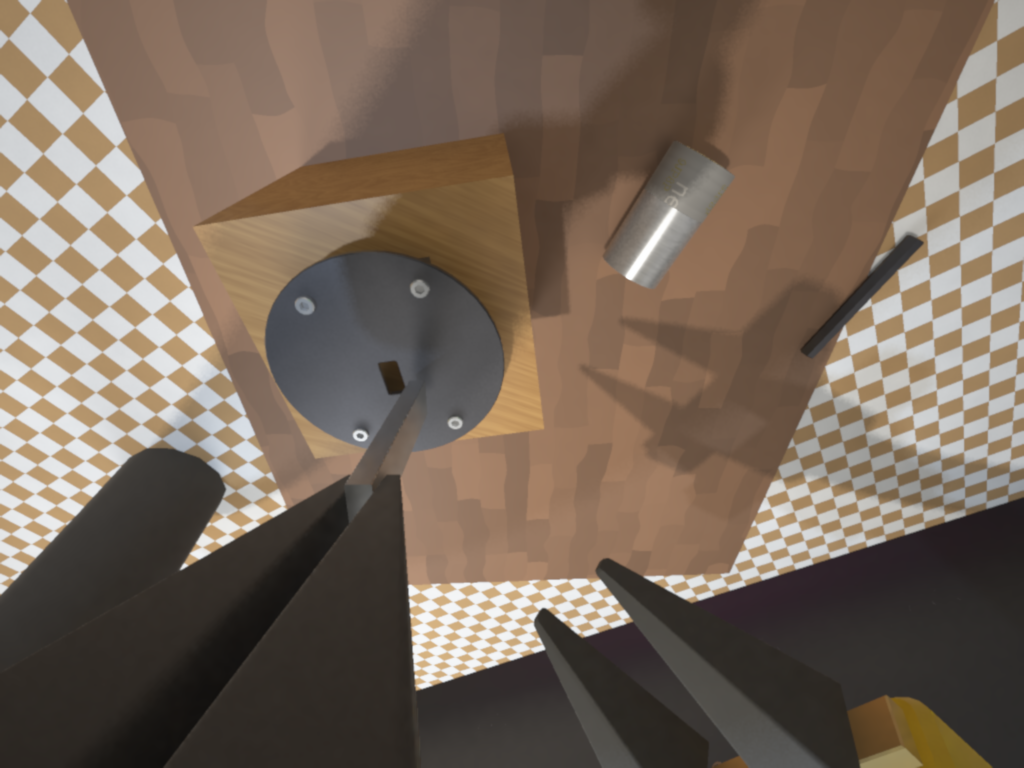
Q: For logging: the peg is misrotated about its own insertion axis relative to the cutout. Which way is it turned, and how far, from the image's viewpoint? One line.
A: clockwise 8 degrees
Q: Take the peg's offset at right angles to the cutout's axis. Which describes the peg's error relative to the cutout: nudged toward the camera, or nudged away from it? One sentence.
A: It's nudged away from the camera.
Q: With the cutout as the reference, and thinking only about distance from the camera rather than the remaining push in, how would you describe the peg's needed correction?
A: Closer to the camera
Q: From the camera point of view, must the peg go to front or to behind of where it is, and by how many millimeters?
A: To front, 0.8 mm
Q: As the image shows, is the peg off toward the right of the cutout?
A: Yes
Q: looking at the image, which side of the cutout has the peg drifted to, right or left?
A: right
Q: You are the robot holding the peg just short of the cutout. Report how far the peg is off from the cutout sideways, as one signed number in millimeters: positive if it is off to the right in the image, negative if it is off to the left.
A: +9.9 mm
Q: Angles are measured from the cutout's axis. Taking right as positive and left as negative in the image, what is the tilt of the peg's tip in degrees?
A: 7°
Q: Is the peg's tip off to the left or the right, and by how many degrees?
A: The right, 7°
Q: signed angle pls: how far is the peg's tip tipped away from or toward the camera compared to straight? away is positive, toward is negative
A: +15°
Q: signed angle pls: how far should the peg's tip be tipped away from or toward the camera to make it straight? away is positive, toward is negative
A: -15°
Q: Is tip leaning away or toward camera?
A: away
